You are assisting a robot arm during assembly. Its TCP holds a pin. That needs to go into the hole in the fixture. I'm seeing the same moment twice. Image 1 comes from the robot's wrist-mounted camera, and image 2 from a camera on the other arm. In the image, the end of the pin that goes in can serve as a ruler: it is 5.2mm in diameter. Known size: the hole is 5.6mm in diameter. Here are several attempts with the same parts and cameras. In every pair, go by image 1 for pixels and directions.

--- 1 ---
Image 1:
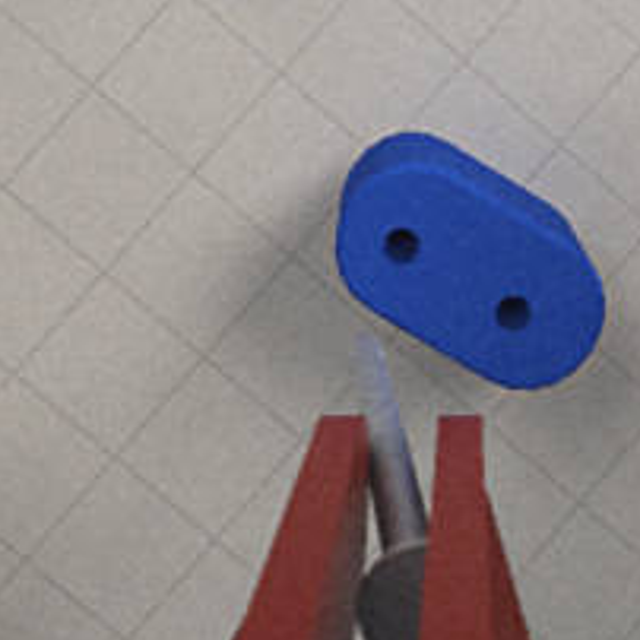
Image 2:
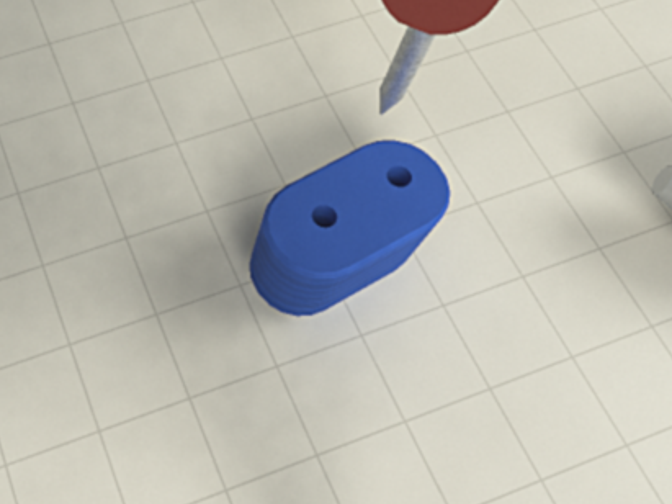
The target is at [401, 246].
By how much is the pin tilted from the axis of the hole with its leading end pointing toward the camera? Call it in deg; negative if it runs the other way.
0
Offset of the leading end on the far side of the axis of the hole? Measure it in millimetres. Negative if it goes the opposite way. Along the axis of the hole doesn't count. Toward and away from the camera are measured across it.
9.7

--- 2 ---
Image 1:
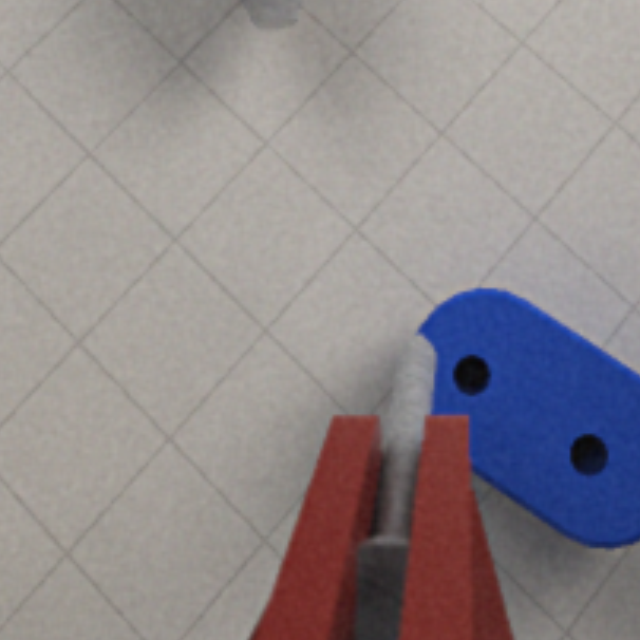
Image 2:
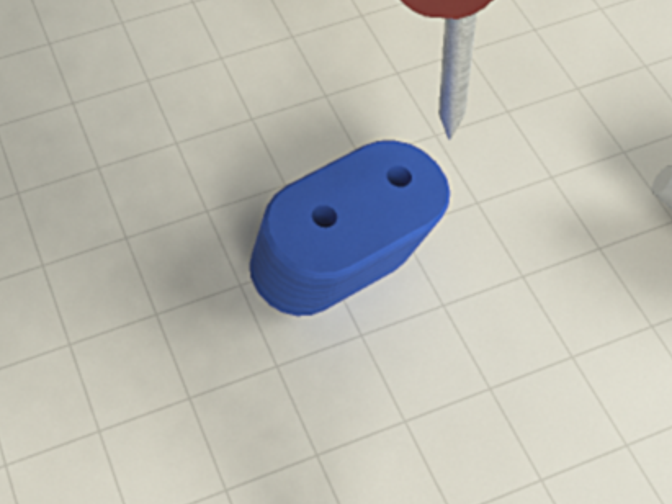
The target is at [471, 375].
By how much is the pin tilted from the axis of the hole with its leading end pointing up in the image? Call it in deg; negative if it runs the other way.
20
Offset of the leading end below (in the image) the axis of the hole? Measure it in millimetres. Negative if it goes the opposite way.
-5.5

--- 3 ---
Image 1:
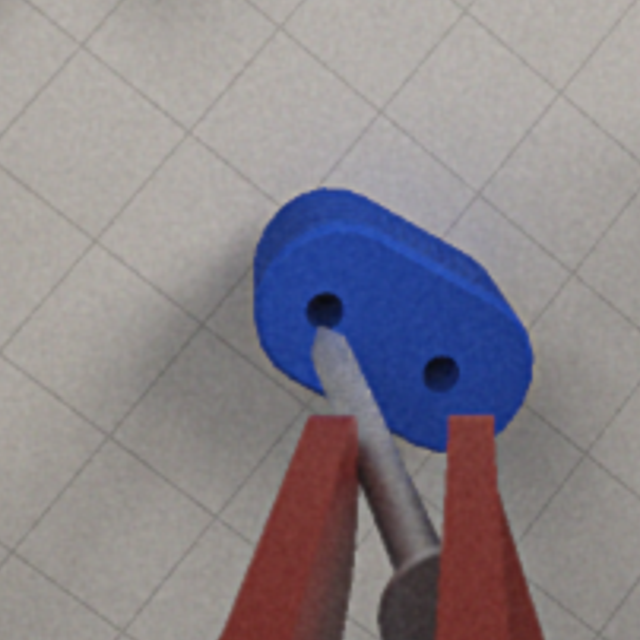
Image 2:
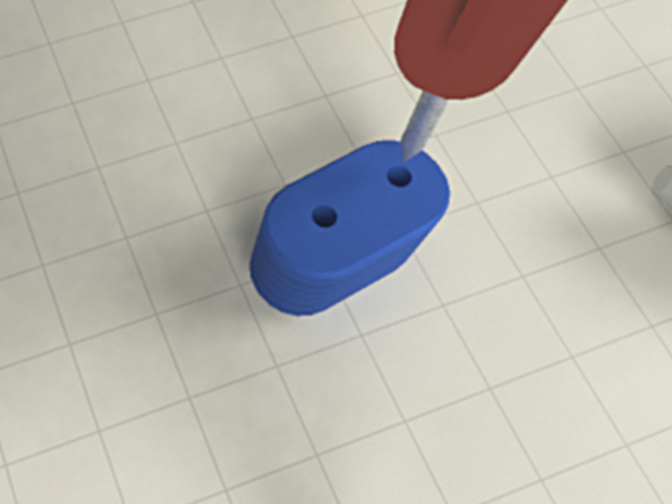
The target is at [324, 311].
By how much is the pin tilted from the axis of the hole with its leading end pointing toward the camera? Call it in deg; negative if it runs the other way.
5
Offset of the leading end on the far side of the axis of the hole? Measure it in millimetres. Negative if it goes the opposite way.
0.7

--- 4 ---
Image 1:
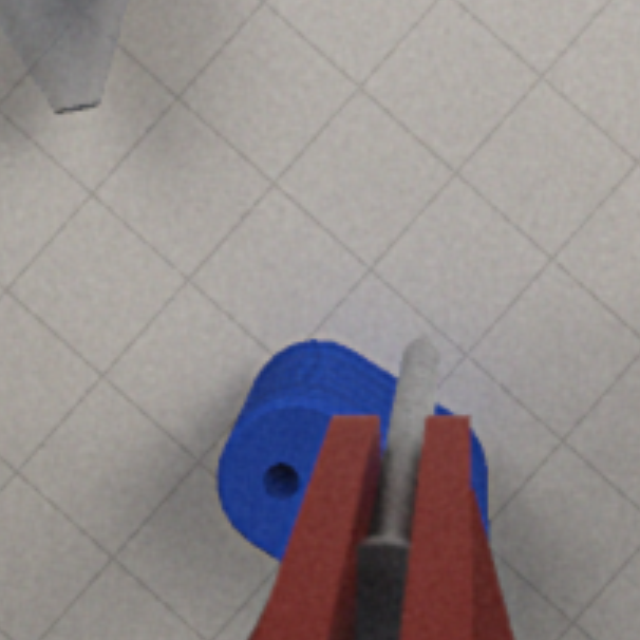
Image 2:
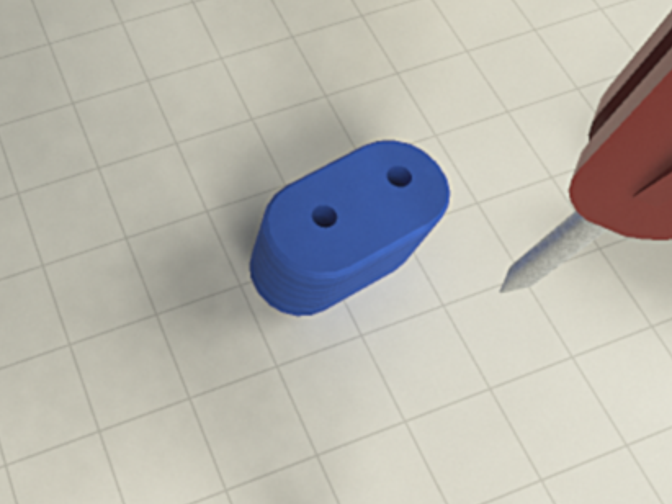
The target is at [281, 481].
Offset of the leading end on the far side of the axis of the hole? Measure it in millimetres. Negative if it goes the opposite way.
-30.3

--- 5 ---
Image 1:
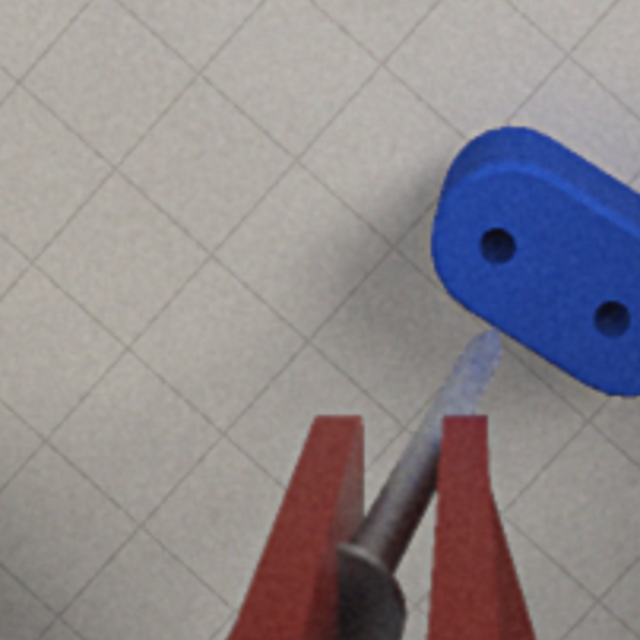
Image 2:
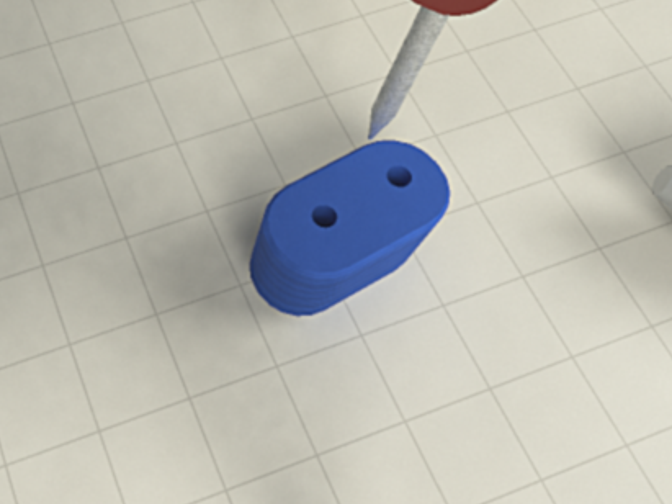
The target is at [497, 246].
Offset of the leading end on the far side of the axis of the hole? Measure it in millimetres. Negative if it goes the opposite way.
9.5
